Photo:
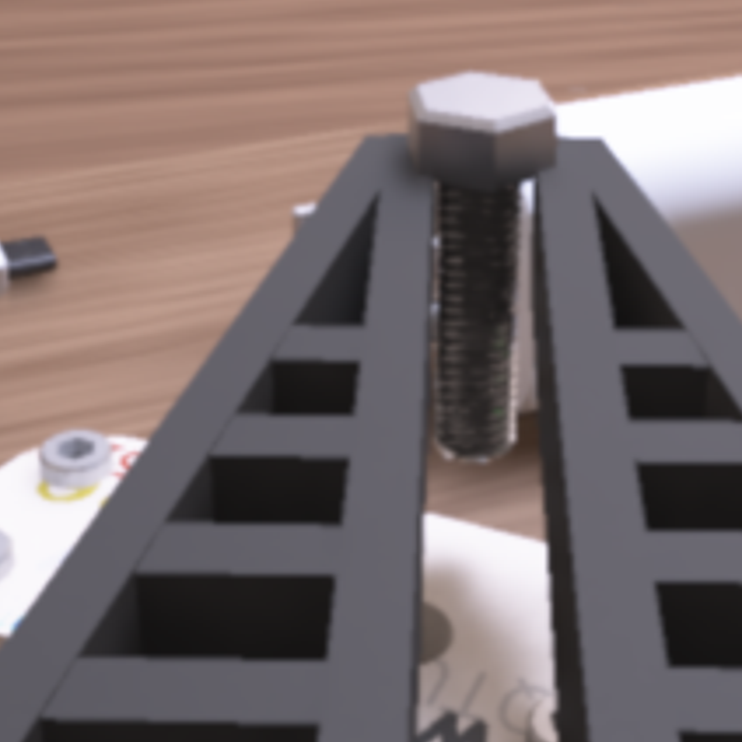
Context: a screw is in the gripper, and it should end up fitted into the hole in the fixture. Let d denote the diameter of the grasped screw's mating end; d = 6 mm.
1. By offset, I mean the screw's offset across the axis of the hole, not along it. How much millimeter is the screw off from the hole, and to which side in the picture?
5 mm to the right

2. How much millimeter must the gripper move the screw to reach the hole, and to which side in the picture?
5 mm to the left

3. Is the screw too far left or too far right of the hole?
right

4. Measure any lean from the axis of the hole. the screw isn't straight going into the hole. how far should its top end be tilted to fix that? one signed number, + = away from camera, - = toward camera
-2°

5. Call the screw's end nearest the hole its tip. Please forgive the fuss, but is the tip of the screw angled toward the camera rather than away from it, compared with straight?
Yes

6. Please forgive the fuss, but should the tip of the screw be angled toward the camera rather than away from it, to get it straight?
No

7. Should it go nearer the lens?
Yes

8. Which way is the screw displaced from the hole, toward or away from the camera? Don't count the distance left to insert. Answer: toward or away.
away

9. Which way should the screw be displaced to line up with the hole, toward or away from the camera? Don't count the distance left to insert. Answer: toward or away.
toward
